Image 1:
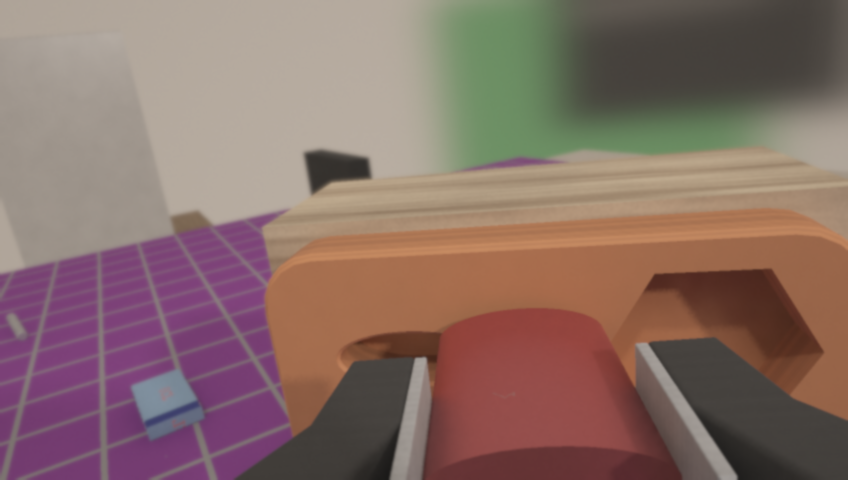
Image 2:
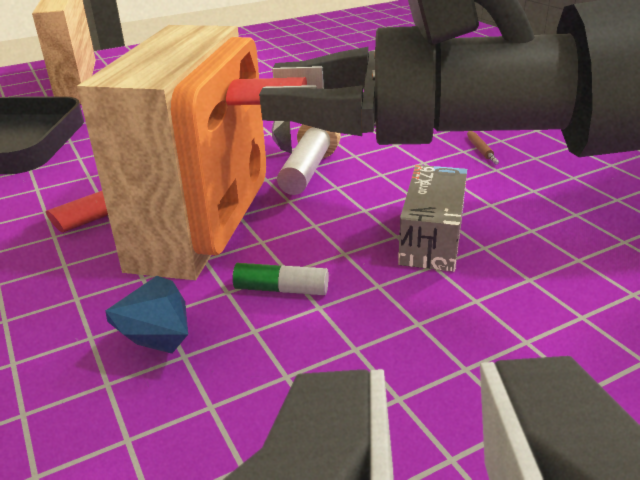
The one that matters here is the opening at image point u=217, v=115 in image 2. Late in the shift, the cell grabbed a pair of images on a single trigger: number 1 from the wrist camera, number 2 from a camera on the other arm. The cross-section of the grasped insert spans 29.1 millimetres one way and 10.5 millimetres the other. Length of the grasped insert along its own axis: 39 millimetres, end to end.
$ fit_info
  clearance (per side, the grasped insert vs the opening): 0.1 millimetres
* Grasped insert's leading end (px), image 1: [520, 335]
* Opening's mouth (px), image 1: [411, 359]
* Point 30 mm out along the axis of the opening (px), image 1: [370, 465]
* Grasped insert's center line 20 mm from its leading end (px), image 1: [531, 395]
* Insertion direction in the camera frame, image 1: [0.17, -0.31, 0.93]
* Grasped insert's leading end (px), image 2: [232, 92]
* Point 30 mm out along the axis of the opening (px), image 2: [273, 118]
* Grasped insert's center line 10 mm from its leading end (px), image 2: [250, 91]
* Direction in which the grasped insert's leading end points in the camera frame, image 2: [-0.99, 0.00, 0.13]
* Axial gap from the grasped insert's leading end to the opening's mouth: 1.6 mm
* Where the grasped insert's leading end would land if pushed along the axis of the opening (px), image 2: [229, 92]
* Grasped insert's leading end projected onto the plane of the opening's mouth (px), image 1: [520, 331]
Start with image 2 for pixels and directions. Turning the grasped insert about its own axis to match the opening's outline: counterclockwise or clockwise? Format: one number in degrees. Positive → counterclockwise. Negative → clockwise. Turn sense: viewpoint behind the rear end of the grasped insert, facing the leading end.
0
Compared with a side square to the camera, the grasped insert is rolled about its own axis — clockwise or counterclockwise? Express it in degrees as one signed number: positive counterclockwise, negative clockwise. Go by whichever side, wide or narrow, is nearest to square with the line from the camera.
19
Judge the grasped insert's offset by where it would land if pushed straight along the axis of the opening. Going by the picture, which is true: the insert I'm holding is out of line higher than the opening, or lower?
higher
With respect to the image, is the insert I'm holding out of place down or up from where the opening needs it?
up
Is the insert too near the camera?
No
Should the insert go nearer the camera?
Yes
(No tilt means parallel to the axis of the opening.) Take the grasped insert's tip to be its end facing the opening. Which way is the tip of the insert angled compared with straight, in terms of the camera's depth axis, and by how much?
Toward the camera, 5°
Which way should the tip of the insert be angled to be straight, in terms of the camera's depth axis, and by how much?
Away from the camera, 5°
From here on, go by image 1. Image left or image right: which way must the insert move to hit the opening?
Image left
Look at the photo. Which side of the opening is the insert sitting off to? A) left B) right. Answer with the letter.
B
